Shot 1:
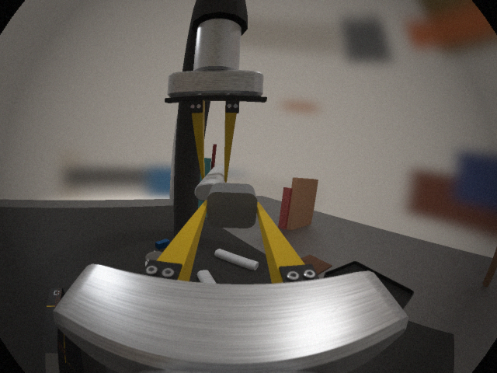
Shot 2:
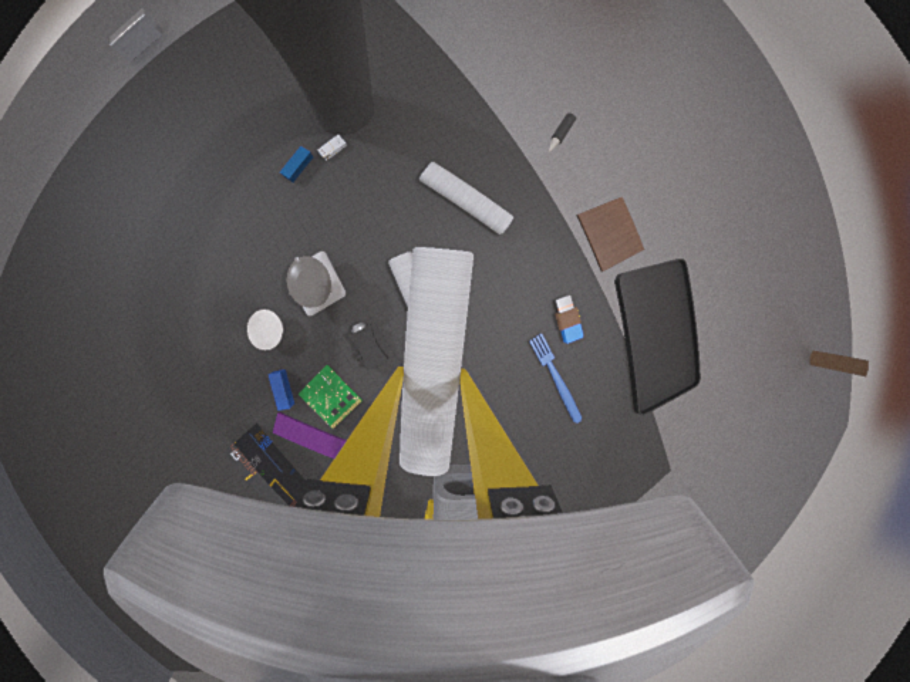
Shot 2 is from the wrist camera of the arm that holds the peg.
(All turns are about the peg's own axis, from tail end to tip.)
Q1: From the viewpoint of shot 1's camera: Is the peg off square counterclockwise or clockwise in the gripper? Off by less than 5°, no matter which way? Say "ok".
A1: counterclockwise

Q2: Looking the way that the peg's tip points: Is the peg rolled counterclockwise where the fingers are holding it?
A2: no
